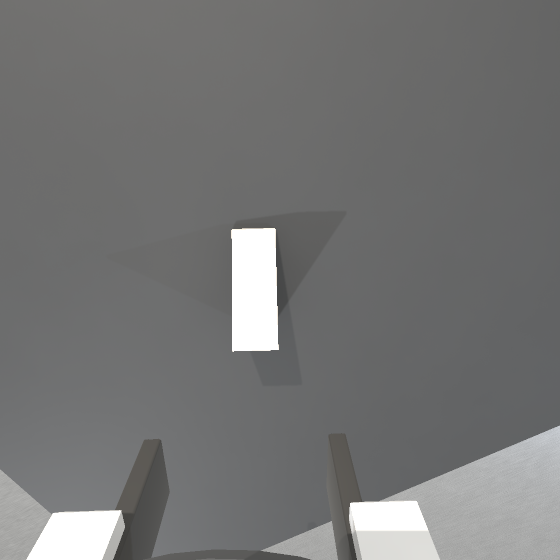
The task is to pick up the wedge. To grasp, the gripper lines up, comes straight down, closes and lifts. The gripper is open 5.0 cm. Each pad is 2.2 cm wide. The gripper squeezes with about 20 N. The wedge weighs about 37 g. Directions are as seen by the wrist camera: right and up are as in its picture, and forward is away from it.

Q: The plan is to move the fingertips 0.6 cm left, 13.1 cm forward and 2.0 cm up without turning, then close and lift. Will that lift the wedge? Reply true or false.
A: true
